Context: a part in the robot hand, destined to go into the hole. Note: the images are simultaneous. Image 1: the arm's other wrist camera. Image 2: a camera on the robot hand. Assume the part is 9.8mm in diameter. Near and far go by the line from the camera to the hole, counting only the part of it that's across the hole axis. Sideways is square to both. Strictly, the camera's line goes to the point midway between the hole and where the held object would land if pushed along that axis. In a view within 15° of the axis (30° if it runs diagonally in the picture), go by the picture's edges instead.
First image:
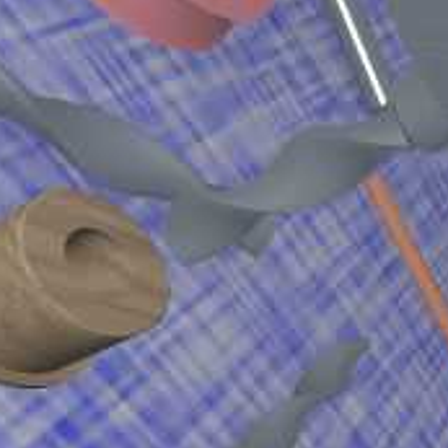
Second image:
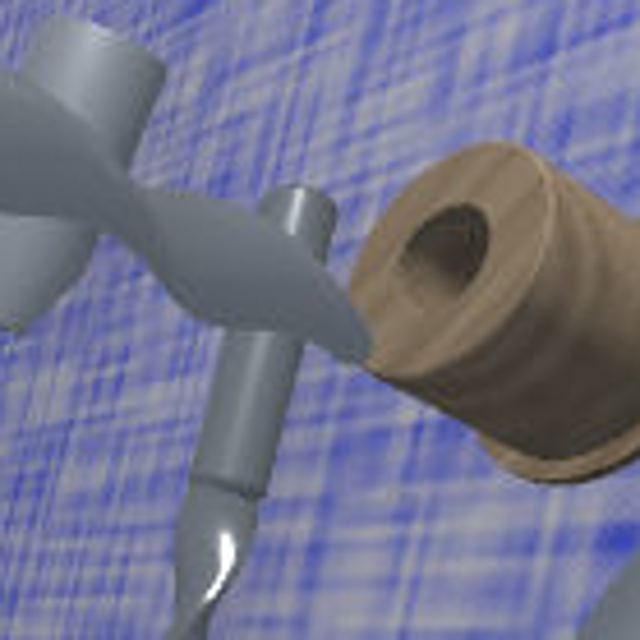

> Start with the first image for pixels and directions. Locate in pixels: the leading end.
(178, 235)
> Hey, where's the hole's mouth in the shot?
(101, 263)
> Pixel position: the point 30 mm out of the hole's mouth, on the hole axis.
(238, 192)
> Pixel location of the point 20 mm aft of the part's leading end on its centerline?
(268, 190)
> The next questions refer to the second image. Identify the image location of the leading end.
(344, 331)
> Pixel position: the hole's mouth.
(438, 261)
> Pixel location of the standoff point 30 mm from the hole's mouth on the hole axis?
(194, 114)
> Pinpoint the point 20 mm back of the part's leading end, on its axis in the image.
(178, 241)
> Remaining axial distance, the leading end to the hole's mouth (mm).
7.0 mm
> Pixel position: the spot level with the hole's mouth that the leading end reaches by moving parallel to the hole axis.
(397, 360)
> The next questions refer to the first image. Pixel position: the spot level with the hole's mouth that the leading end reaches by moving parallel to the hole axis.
(149, 250)
